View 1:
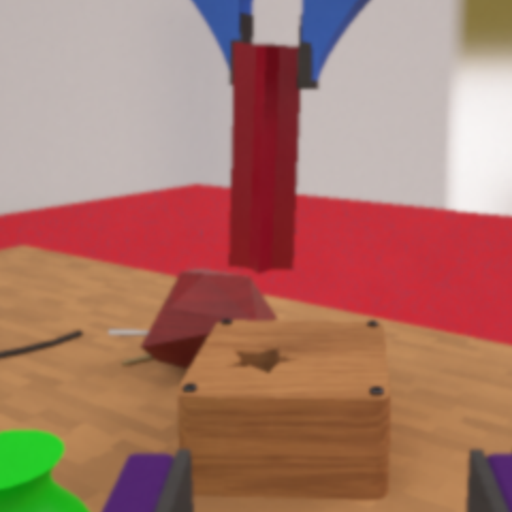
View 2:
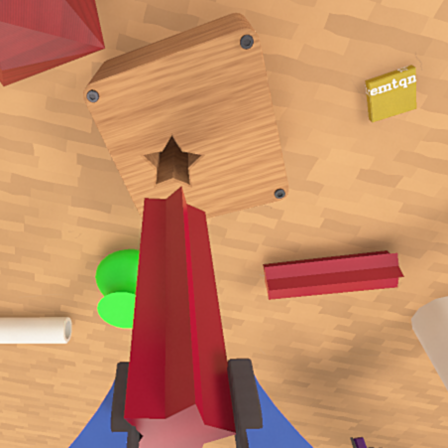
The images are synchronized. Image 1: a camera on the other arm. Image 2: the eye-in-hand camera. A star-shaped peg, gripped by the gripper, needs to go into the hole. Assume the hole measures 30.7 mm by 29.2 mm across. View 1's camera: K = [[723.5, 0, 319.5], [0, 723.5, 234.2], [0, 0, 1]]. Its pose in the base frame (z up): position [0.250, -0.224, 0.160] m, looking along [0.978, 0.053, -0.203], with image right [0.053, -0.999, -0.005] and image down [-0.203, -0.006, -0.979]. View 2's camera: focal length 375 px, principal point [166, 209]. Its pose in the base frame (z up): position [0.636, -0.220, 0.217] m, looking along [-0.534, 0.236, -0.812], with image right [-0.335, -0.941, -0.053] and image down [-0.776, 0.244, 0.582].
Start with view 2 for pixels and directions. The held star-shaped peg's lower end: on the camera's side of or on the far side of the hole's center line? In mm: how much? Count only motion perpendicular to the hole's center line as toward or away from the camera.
Far side, 0.5 mm
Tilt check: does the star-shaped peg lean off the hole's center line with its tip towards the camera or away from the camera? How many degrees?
Away, 1 degree
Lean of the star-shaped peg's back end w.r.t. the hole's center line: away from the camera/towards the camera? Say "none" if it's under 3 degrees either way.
none
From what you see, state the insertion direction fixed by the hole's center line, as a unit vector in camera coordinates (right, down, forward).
[0.05, -0.58, 0.81]
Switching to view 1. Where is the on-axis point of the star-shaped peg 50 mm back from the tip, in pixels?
[266, 147]
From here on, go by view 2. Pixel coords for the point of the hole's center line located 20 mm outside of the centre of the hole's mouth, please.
[170, 184]
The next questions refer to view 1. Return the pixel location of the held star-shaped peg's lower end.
[262, 265]
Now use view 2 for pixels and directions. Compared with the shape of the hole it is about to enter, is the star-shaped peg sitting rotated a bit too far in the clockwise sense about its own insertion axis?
Yes
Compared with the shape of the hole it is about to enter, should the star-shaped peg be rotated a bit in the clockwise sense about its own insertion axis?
No
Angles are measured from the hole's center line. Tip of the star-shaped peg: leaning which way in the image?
Left
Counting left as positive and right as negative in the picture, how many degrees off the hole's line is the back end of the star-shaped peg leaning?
-3°
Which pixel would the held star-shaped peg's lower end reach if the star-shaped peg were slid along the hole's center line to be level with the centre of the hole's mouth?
[175, 165]
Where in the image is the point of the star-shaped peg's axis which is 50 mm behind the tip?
[174, 301]
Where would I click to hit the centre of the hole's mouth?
[172, 164]
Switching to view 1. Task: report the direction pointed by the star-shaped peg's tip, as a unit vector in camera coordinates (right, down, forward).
[-0.05, 0.98, 0.21]
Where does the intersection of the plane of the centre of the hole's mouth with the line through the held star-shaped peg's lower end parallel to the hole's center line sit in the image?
[264, 359]
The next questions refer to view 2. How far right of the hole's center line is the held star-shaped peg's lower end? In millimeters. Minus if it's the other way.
+1.8
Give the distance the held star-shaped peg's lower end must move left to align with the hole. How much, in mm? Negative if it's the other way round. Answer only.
+1.8
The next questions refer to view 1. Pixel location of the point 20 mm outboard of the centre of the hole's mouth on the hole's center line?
[260, 314]
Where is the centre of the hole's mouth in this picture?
[261, 358]
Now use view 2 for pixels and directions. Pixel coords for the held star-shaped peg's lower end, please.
[172, 212]
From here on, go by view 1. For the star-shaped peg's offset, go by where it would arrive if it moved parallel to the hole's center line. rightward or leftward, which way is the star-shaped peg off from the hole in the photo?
rightward
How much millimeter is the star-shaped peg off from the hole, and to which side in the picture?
1.3 mm to the right
